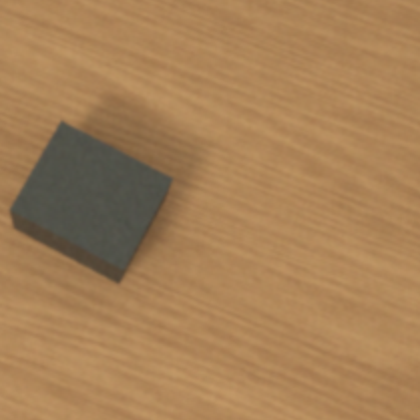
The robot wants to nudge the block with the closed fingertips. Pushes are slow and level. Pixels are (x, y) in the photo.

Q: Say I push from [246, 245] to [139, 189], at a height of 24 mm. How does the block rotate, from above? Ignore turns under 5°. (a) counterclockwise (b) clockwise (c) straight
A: a
